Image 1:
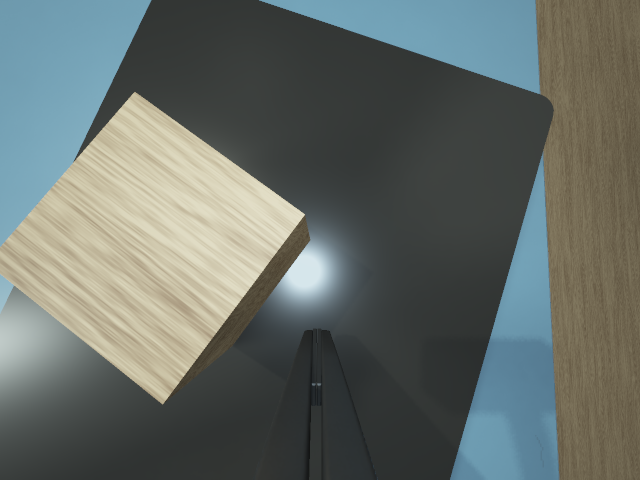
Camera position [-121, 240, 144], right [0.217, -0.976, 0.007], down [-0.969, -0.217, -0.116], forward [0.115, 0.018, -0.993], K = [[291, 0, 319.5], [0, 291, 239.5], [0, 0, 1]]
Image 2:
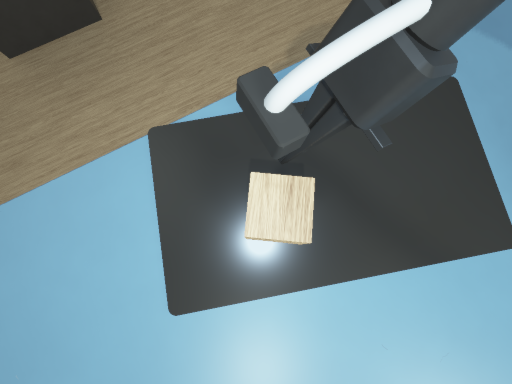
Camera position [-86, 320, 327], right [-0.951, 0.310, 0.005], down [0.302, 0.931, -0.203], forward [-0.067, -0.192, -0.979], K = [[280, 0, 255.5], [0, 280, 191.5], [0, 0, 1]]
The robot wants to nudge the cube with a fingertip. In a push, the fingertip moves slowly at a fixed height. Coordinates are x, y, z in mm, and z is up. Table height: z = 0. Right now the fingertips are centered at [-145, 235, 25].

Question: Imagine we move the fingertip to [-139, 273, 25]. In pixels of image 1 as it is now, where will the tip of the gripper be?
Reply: [229, 299]

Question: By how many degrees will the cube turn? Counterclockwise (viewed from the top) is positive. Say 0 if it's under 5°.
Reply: -10

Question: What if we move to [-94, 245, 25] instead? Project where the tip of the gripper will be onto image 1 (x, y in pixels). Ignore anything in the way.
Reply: [321, 209]

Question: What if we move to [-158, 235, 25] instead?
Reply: [310, 369]

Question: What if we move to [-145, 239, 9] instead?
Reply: [308, 328]

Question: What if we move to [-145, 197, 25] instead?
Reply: [412, 359]
